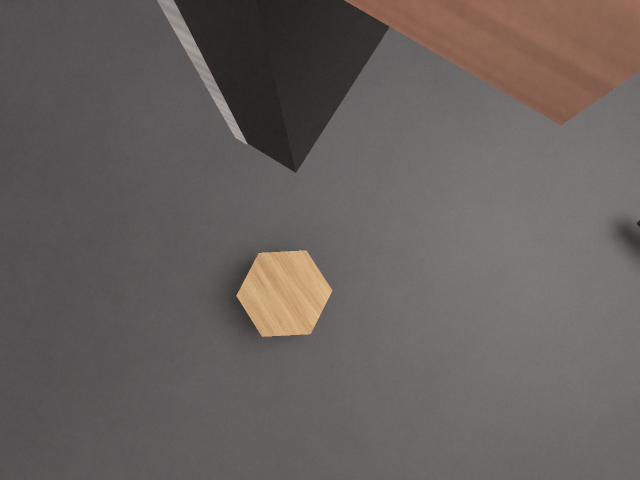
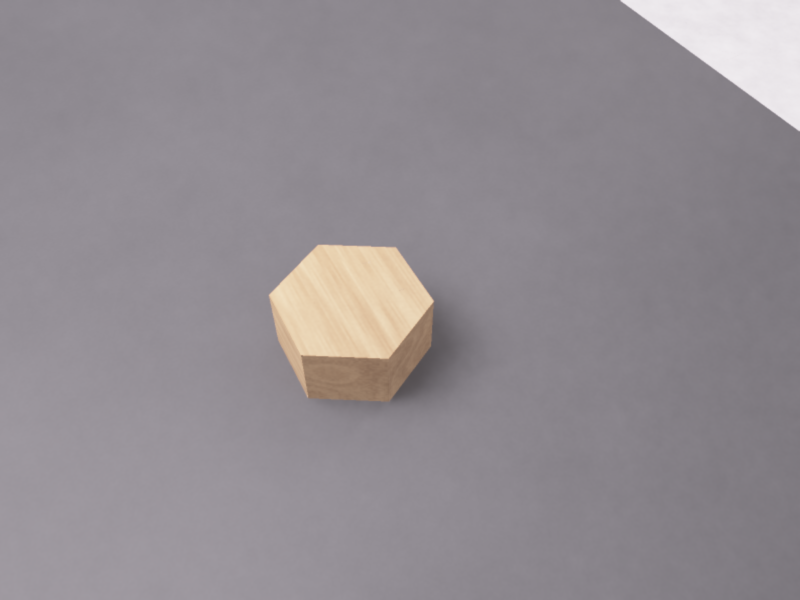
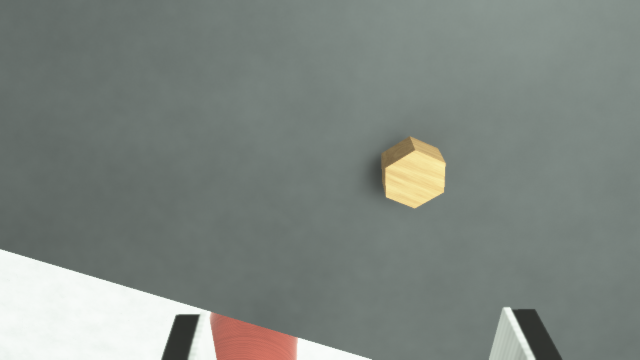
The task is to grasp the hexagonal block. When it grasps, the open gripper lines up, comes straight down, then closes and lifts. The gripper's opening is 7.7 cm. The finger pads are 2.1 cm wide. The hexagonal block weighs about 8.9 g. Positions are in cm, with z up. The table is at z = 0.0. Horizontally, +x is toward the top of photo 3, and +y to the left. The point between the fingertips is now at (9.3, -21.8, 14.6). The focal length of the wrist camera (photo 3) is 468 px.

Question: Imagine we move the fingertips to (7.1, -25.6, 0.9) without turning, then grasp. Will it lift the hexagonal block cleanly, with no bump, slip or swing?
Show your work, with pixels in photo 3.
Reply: Open fingertips: (332, 166) and (472, 164)
Their height above the table: 0.9 cm
Way in: clear.
The fingers overlap it by 0.8 cm from their tips.
Width at the pads: 3.1 cm
Once gripped, the pads press on it head-on.
Weight: about 8.9 g
Center of mass: (412, 172), 0.5 cm horizontally from the middle of where it's gripped
The pads can hold that.
Answer: Yes.

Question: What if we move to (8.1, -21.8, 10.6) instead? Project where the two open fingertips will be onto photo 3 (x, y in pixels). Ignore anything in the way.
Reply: (237, 274) and (451, 271)

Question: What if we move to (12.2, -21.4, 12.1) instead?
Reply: (200, 199) and (468, 195)
